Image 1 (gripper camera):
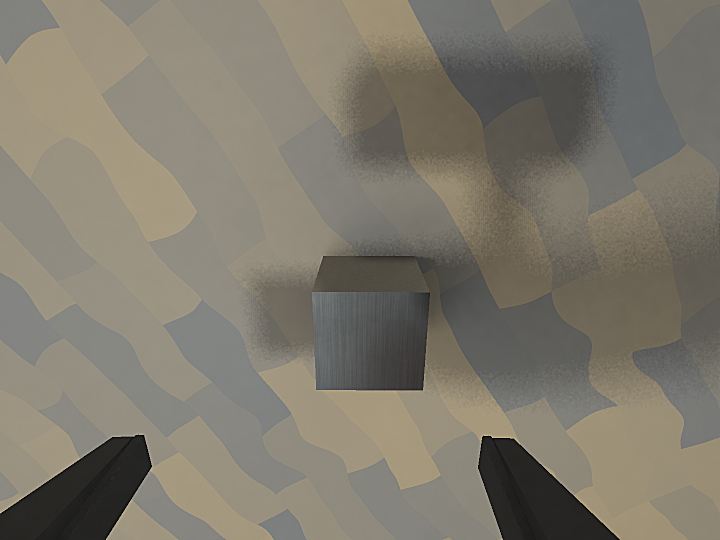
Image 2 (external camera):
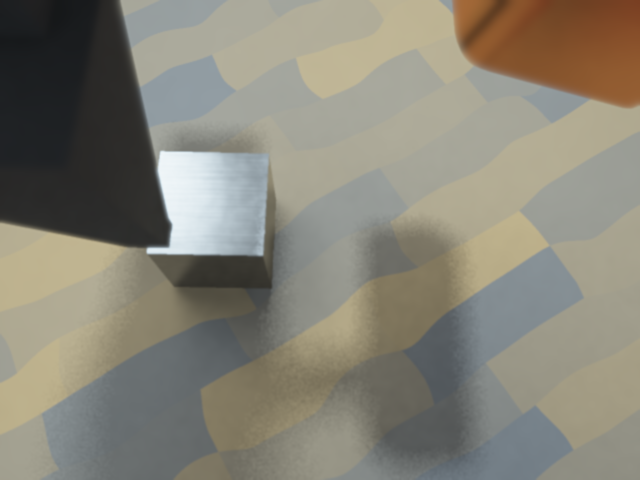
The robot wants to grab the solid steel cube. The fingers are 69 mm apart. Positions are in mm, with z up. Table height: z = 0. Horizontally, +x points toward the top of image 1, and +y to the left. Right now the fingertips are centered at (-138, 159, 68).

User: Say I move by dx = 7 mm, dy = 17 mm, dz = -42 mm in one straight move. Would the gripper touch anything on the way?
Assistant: Yes

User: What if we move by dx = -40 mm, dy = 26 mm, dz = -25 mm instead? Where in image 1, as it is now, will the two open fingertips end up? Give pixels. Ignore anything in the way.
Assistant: (132, 486) and (355, 487)

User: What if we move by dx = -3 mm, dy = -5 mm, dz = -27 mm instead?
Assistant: (222, 383) and (469, 383)

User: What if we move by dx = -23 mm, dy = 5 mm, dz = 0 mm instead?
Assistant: (145, 527) and (444, 529)

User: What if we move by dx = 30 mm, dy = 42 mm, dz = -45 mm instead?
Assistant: (70, 252) and (303, 252)

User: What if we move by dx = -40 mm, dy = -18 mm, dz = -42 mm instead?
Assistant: (287, 444) and (483, 444)
